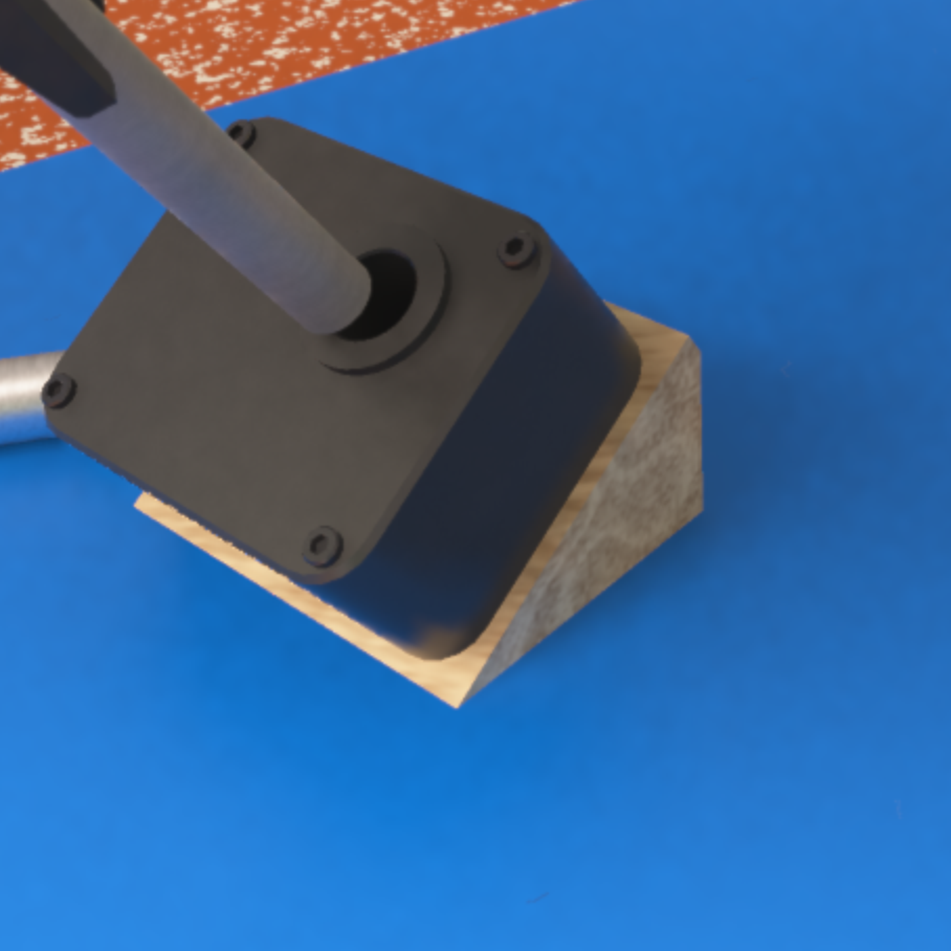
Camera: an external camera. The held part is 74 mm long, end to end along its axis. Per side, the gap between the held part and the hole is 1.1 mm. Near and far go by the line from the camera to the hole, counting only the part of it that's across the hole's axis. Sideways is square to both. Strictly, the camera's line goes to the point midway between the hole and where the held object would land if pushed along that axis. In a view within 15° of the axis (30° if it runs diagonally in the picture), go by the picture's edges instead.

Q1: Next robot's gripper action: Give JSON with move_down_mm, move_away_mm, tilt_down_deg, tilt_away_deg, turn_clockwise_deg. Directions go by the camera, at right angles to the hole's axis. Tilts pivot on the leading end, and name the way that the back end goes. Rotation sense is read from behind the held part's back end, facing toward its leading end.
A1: {"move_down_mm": -3.5, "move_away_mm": -1.4, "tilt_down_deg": 0, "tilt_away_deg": 0, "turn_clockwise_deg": 0}

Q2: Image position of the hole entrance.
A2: (370, 294)

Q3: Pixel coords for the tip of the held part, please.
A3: (333, 296)

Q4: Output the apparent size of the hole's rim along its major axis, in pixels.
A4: 101

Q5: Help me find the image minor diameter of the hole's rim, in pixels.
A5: 73

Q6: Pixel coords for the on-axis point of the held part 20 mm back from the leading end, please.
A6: (246, 216)

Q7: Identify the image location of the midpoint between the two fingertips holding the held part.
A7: (96, 55)

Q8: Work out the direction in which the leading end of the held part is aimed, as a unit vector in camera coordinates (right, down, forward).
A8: [0.37, 0.43, 0.82]

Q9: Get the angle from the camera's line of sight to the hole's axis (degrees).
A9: 44

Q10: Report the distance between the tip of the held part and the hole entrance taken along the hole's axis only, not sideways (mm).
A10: 3.1

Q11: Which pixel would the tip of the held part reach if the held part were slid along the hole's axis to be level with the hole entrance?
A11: (346, 308)

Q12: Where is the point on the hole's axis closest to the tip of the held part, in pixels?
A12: (358, 282)
